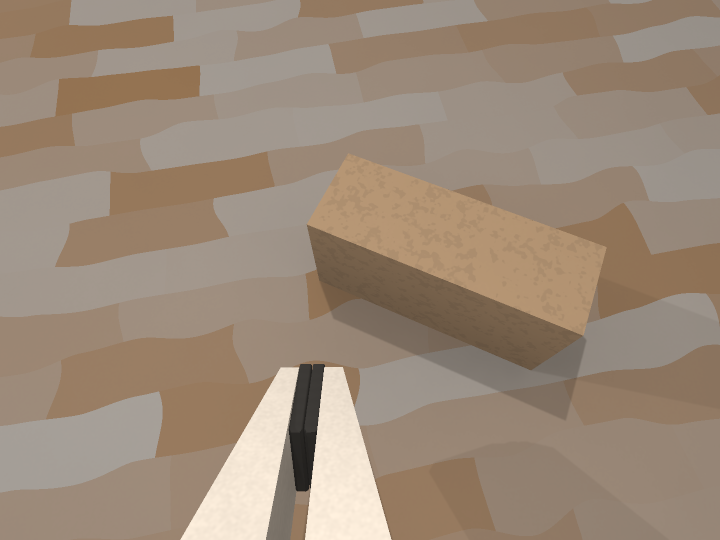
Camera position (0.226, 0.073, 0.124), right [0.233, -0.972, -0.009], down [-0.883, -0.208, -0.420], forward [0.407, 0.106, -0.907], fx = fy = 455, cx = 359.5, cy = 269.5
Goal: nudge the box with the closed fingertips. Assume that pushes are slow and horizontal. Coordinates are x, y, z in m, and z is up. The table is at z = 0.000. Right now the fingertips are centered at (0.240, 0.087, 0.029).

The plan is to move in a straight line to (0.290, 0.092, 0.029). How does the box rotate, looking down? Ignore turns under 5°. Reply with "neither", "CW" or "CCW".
CW

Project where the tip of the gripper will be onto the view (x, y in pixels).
(350, 191)

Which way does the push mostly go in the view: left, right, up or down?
up

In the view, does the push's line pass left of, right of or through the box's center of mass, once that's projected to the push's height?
Left of it

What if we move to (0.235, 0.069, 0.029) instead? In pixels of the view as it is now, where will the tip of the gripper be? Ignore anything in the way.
(394, 437)

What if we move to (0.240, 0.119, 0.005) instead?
(203, 378)

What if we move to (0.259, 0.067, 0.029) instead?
(424, 325)
